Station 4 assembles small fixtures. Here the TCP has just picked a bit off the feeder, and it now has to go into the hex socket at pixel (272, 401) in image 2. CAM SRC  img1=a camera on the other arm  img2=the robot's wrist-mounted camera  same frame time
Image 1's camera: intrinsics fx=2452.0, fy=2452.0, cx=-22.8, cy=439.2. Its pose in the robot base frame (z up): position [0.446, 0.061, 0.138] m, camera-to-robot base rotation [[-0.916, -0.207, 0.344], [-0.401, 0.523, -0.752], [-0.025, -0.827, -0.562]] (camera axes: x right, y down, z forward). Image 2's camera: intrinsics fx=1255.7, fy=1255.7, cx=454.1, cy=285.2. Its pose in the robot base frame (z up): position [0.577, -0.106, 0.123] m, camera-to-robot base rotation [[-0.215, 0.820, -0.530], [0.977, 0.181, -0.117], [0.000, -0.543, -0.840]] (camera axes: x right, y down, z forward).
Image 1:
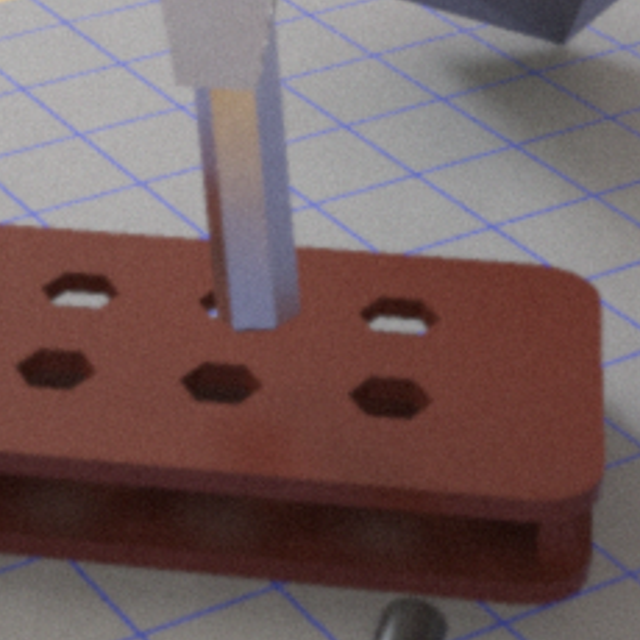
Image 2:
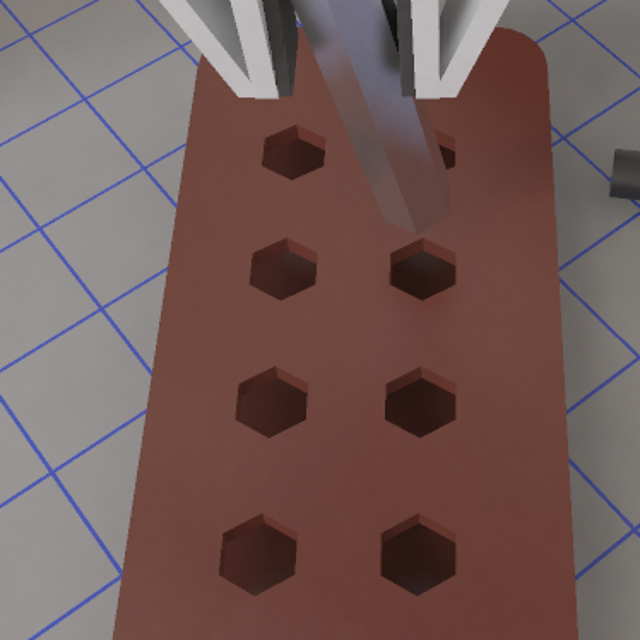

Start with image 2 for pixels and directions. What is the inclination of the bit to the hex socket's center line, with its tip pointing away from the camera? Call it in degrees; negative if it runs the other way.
7

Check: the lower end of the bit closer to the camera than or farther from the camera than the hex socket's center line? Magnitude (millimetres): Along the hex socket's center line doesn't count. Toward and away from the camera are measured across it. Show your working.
Image 2: tip at [418, 203], hex socket at [272, 401]
Image 1: tip at [258, 319], hex socket at [80, 290]
Let g be the gap along the axis, d the offset away from image 2's camera, and s the offset to the right in image 2
s ≈ 17.3 mm
In image 2 it looks 15.7 mm out along the axis: 0.48 g + 0.87 d - 0.12 s = 15.7
In image 1 it looks -2.7 mm out along the axis: 0.86 g - 0.51 s = -2.7
Solving: g = 7.1 mm, d = 16.5 mm
Answer: Farther, 16.5 mm

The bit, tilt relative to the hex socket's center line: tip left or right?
Right
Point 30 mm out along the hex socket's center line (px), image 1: [80, 15]
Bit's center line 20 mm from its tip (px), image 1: [239, 112]
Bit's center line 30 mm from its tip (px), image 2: [354, 29]
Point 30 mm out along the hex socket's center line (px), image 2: [225, 225]
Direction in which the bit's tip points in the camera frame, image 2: [0.15, 0.41, 0.90]
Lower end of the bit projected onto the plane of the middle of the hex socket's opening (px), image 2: [420, 243]
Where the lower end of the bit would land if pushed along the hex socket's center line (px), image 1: [255, 384]
